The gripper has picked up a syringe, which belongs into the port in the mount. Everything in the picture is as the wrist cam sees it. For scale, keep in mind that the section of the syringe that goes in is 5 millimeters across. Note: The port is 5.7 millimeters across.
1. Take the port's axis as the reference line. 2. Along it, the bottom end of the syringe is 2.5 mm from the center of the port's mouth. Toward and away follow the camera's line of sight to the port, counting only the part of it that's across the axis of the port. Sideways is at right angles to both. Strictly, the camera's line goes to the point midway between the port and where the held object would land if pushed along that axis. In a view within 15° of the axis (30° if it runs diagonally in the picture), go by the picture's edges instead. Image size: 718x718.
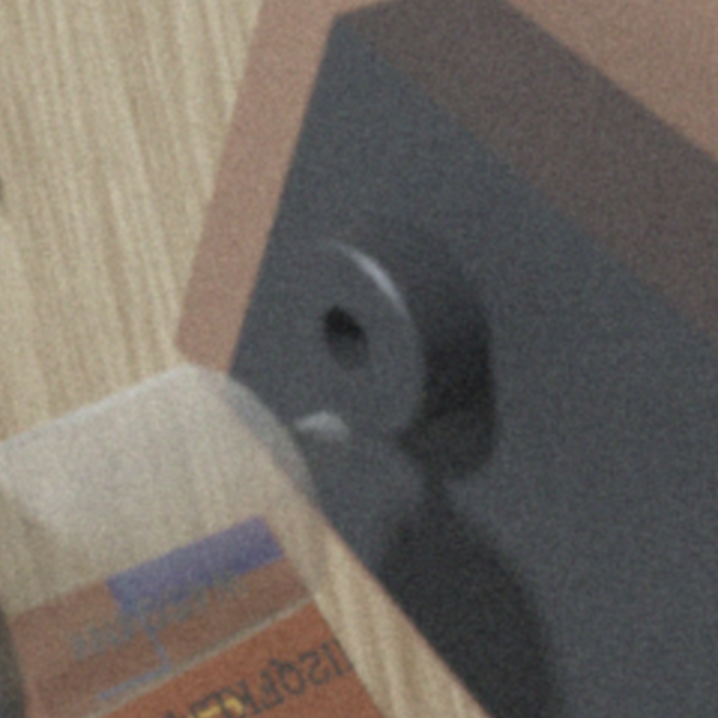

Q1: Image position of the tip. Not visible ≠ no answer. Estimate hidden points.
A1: [334, 436]
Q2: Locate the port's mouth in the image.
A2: [345, 340]
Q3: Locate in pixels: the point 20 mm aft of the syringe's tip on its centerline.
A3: [147, 527]
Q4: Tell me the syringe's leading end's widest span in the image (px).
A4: 52
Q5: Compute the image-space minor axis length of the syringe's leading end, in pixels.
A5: 30
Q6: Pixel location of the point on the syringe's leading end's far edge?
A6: [320, 441]
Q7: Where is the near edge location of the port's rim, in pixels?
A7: [364, 332]
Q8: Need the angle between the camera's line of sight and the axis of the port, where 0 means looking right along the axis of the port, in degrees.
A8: 55.3
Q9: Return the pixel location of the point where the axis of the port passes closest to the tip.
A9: [321, 349]
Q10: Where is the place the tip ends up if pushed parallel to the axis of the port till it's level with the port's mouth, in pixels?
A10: [358, 427]
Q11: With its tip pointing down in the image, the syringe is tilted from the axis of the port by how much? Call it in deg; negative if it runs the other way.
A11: -3.2
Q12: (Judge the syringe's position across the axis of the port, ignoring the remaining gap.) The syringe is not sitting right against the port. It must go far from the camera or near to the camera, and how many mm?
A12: Near to the camera, by 3.6 mm.
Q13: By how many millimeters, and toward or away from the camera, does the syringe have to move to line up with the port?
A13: 3.6 mm toward the camera.
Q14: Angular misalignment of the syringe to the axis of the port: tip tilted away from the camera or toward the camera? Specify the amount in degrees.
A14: 5.2° away
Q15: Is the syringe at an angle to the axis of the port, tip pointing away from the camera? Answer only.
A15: yes
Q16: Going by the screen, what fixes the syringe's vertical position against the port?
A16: Bring it higher
